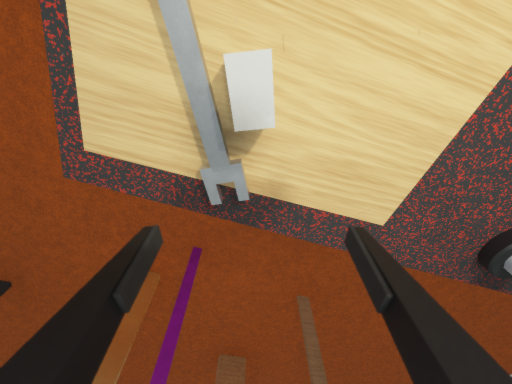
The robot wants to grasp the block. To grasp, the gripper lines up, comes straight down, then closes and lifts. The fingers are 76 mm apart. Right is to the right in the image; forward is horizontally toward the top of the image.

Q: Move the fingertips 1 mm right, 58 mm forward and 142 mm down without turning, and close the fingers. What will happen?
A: It's held firmly, and lifts cleanly.

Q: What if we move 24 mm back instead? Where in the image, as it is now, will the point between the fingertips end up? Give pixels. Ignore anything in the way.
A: [254, 271]

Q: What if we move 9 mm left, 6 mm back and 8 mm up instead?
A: [230, 259]

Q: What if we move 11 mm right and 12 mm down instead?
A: [277, 215]

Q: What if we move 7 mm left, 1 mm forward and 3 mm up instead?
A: [237, 236]
